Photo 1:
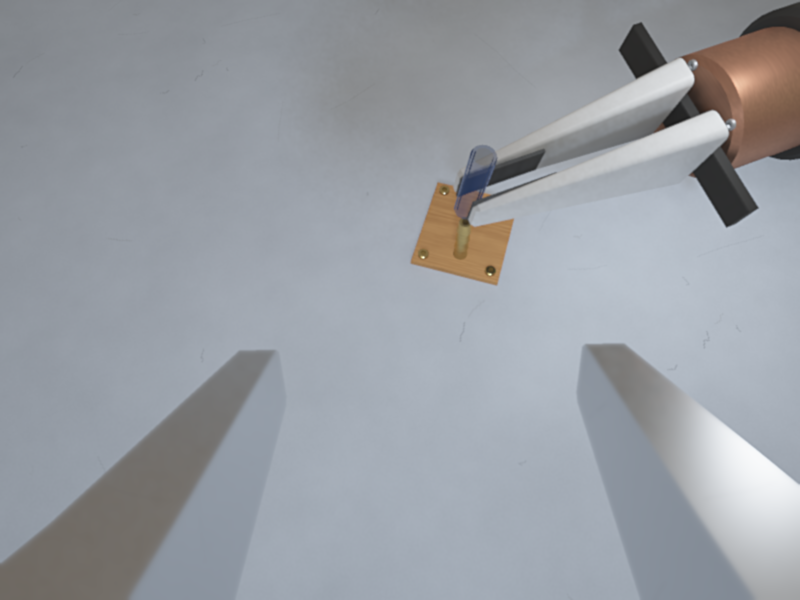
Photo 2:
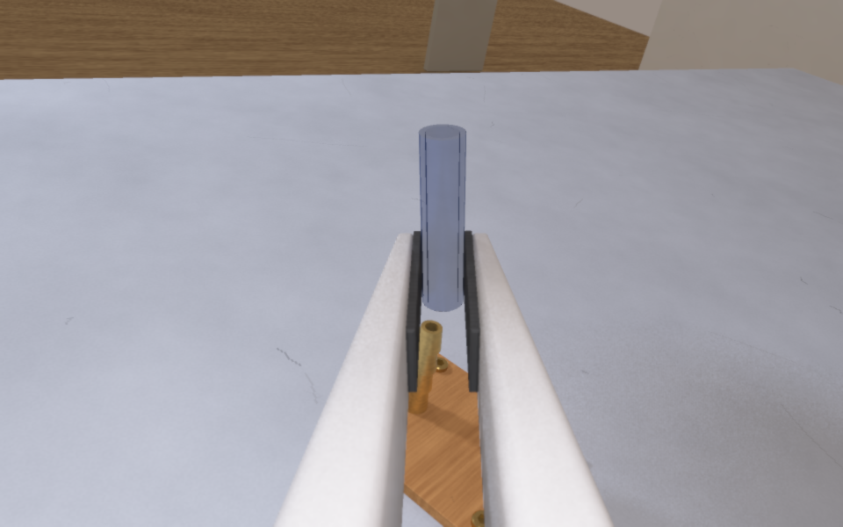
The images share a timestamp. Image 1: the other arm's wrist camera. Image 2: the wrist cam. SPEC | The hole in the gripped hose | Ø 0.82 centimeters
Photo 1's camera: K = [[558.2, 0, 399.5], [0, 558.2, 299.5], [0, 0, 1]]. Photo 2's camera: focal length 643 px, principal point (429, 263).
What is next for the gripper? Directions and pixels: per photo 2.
Swing the gripped hose's top 11° right, pivoting on its lower end. Shift the gripped hose 1 mm left. Then guide it straight on.
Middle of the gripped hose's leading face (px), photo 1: (465, 209)
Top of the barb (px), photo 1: (465, 221)
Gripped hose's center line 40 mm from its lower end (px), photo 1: (480, 165)
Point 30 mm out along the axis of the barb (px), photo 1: (471, 183)
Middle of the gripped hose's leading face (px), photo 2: (442, 300)
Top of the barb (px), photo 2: (431, 326)
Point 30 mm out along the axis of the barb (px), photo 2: (452, 233)
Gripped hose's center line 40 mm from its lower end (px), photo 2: (442, 160)
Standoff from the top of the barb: 9 mm
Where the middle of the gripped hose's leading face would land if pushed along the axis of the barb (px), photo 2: (436, 327)
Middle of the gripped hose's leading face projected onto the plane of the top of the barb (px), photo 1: (463, 219)

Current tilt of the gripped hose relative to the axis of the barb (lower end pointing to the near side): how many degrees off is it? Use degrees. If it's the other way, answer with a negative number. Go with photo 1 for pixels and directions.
-9
